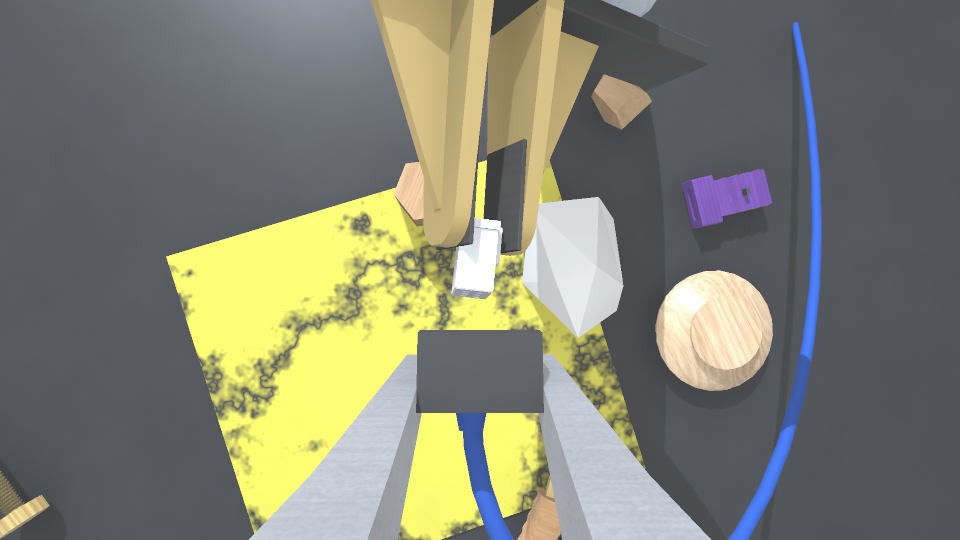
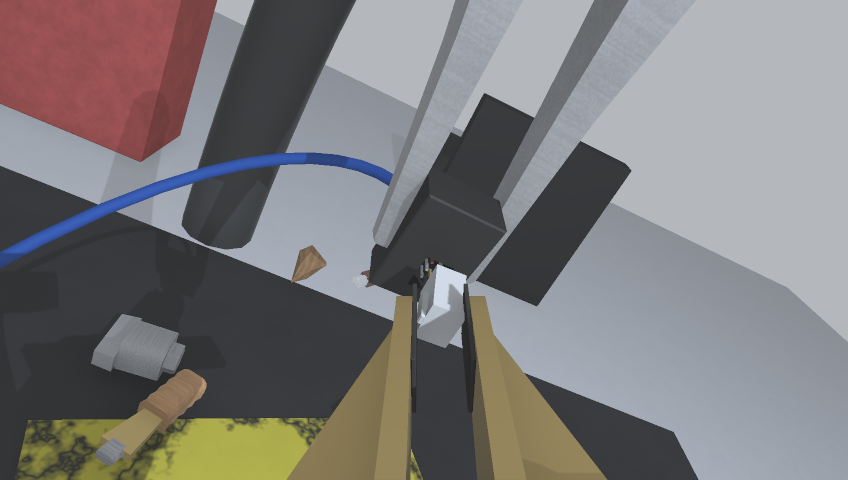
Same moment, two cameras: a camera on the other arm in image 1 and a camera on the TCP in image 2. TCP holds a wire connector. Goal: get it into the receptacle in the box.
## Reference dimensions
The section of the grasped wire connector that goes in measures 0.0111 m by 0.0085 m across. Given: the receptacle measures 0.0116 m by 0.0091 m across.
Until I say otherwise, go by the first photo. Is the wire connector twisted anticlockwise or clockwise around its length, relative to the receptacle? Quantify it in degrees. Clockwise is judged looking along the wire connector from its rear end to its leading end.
anticlockwise, 7°
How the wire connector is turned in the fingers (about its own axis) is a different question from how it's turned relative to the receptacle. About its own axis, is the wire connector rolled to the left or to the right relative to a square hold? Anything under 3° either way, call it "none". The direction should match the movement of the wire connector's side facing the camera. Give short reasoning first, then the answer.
Across its leading end, its midline runs from (452,292) to (489,296)
Square in the fingers, that would run from (455,291) to (487,297)
So it's rolled about 23° to the left
=> left
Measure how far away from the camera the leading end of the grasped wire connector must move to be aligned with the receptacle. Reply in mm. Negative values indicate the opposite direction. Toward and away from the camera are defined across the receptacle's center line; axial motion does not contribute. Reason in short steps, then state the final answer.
The first photo: leading end at (471,294), receptacle at (471,335)
The second photo: leading end at (443,283), receptacle at (430,276)
Let g be the gap along the axis, d the offset away from the first photo's camera, and s the offset to the right in the first photo
s ≈ 0.0 mm
In the first photo it looks 9.3 mm out along the axis: 1.0 g - 0.04 d = 9.3
In the second photo it looks 1.9 mm out along the axis: 0.66 g + 0.64 d - 0.4 s = 1.9
Solving: g = 9.0 mm, d = -6.4 mm
=> 6.4
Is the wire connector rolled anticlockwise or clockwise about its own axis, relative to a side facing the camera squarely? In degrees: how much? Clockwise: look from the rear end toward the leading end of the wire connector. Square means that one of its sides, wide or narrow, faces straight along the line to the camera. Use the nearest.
anticlockwise, 5°
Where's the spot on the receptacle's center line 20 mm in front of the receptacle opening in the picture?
(471,252)
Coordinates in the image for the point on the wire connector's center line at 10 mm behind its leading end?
(475,252)
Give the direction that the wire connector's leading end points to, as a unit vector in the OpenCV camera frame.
[-0.09, 0.97, -0.20]
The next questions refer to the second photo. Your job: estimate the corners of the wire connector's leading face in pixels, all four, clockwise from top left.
(437,263), (466,274), (448,301), (420,291)
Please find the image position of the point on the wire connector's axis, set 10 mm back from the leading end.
(441,308)
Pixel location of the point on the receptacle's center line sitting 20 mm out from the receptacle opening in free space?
(432,326)
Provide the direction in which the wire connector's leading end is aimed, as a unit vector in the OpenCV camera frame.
[0.08, -0.60, 0.80]
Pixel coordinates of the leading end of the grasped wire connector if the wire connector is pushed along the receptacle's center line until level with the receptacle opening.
(441,261)
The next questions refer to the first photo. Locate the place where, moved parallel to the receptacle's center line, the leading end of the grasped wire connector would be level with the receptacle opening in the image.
(471,333)
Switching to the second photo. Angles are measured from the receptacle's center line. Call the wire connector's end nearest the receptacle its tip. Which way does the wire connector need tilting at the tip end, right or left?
Left
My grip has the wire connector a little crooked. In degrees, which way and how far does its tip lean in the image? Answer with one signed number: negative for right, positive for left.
-6°
